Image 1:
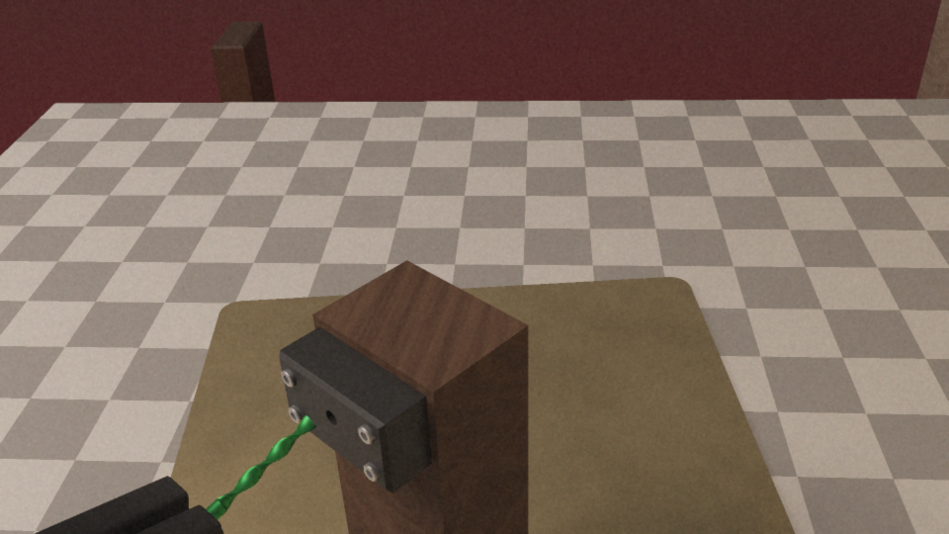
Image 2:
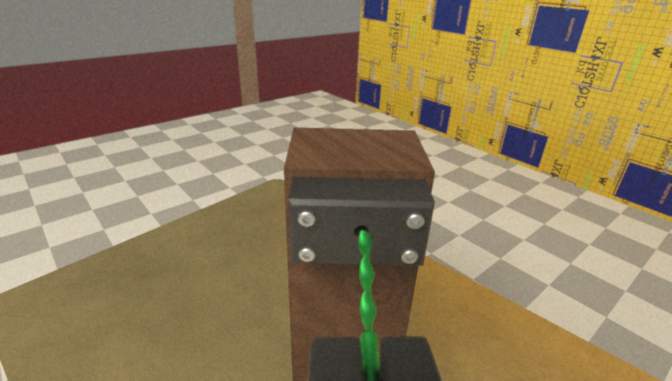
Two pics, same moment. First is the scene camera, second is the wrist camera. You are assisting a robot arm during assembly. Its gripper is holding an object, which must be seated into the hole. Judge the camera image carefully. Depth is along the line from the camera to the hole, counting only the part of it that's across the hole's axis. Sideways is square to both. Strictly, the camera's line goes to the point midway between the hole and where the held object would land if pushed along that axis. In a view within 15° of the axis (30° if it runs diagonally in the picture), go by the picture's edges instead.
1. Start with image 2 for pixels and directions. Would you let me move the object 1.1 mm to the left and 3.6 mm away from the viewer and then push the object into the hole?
No. Tilt the object's back end 3.7° to the right and 15.6° toward the viewer, pivoting on its leading end. Then make that move, and slide it straight in.
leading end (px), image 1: (311, 421)
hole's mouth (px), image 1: (331, 417)
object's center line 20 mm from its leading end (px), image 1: (251, 477)
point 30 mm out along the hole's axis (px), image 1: (235, 481)
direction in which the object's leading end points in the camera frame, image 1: [0.67, -0.63, 0.39]
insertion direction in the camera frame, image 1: [0.69, -0.43, 0.59]
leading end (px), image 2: (365, 234)
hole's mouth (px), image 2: (361, 231)
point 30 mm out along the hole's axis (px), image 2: (369, 306)
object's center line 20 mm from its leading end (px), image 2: (367, 298)
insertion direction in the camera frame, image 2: [-0.01, -0.50, 0.86]
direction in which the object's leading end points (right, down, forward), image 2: [0.02, -0.72, 0.69]
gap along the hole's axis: 6.5 mm
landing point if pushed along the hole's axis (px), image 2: (363, 221)
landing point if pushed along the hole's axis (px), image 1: (330, 408)
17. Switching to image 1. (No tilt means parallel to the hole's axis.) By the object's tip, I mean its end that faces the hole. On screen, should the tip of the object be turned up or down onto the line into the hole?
down
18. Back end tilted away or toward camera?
away
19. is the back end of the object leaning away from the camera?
yes
